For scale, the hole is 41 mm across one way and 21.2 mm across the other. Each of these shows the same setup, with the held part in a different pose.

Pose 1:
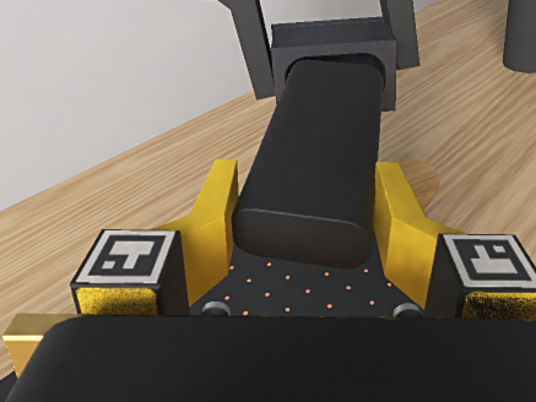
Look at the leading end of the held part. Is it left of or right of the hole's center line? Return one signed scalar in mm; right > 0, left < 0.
0.2
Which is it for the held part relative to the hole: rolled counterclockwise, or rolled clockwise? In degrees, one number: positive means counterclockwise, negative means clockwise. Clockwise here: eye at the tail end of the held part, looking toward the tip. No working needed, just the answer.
-5
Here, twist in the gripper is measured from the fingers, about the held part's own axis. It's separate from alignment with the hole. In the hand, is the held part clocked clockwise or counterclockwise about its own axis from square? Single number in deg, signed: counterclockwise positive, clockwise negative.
1
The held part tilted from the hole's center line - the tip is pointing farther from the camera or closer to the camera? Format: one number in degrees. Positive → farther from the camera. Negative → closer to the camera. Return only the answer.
-7
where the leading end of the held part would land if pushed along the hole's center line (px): (335, 78)
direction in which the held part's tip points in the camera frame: [0.17, -0.56, 0.81]

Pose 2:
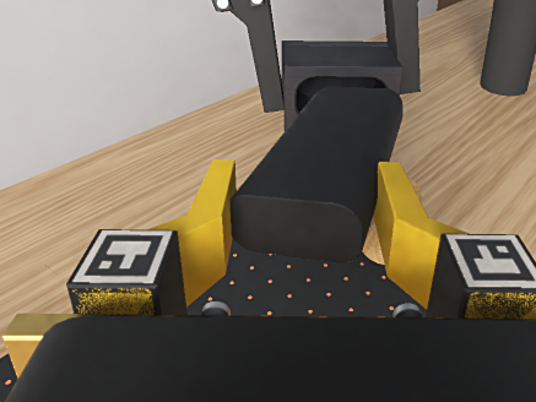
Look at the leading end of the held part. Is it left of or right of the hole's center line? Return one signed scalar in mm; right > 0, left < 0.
5.1
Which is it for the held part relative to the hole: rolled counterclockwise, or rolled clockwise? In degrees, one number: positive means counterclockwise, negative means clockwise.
7
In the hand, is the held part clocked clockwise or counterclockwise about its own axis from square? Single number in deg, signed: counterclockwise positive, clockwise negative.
7
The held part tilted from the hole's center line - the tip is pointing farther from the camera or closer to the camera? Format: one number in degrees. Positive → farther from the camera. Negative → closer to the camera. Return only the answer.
7
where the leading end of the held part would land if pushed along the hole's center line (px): (352, 96)
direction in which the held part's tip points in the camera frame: [0.30, -0.40, 0.87]
